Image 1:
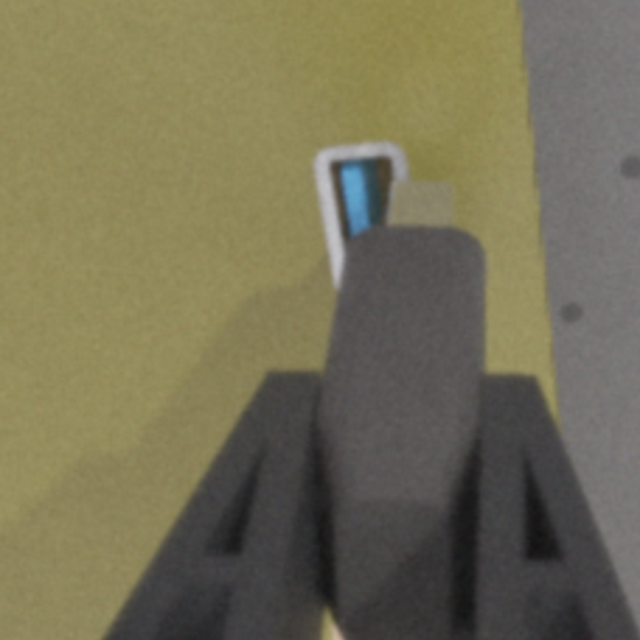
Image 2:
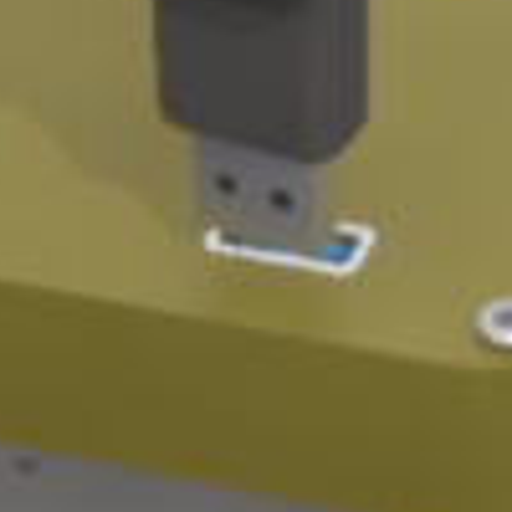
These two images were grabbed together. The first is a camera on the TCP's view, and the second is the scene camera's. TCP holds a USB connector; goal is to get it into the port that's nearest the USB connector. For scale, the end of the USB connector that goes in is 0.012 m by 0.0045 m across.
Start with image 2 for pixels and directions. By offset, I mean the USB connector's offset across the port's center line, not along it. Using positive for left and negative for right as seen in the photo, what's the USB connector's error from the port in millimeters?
+1.9 mm

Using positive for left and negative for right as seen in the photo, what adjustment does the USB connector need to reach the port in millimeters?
-1.9 mm

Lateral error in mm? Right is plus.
-1.9 mm

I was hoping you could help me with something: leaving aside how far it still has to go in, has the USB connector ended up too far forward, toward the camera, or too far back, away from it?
forward

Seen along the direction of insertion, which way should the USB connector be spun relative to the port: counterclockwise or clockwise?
It should be spun counterclockwise.

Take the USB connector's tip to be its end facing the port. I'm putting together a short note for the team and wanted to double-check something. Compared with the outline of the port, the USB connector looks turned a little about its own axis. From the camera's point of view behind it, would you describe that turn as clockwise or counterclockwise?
Clockwise

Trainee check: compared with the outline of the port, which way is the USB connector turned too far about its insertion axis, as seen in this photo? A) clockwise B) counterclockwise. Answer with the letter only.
A

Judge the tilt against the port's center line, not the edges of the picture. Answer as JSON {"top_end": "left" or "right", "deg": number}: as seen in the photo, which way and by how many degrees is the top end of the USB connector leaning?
{"top_end": "right", "deg": 2}
